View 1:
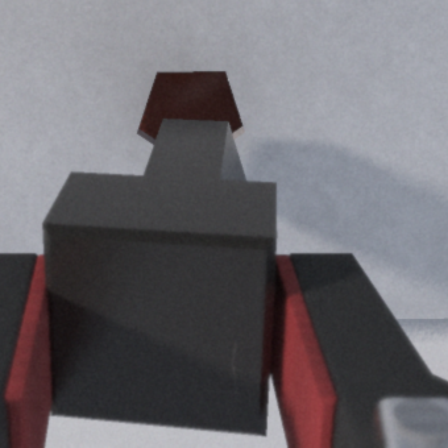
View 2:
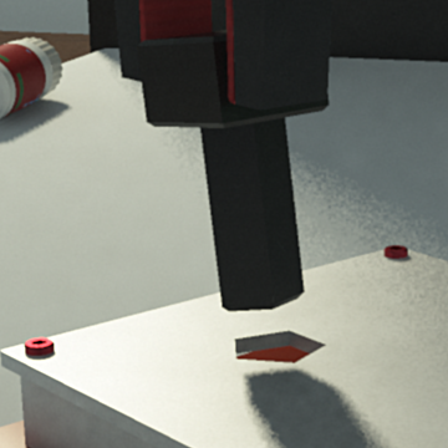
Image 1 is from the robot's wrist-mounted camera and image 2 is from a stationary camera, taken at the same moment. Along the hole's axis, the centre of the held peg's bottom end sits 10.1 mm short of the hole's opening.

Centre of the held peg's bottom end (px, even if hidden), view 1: (195, 159)
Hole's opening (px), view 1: (190, 116)
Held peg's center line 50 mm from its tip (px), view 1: (158, 323)
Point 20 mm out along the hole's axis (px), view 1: (198, 158)
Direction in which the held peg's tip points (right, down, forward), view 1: [0.16, -0.33, 0.93]
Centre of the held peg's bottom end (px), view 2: (259, 303)
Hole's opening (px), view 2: (276, 346)
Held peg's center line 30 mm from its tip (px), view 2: (242, 151)
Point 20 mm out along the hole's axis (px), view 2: (274, 250)
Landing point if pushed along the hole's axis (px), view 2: (261, 352)
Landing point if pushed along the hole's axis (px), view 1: (192, 137)
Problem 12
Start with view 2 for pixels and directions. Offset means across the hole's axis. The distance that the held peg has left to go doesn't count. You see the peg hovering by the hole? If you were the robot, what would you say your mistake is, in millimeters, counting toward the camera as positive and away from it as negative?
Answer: +3 mm
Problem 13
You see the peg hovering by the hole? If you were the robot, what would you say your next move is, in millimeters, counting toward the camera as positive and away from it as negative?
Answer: -3 mm
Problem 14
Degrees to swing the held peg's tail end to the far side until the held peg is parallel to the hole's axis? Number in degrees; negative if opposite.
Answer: -6
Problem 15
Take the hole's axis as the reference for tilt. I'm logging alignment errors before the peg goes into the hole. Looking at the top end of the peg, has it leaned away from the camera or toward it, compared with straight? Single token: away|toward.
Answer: away
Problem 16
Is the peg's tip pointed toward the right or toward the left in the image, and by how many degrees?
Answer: Toward the right, 5°
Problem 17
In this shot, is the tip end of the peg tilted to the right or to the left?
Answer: It's tilted to the right.
